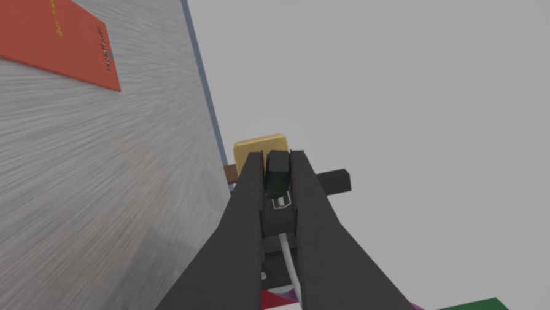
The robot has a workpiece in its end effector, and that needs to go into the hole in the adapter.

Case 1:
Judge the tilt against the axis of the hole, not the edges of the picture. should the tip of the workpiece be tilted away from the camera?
no
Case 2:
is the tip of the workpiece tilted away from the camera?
yes
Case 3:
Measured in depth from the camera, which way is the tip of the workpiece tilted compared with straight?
Away from the camera
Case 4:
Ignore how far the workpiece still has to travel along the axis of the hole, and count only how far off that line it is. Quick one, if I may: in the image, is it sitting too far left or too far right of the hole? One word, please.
left
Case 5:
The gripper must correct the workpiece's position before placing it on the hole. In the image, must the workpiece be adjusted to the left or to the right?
To the right
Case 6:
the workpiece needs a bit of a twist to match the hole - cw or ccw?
ccw
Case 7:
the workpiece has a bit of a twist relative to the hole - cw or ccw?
cw
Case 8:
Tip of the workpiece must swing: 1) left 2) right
2
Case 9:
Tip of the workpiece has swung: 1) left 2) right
1
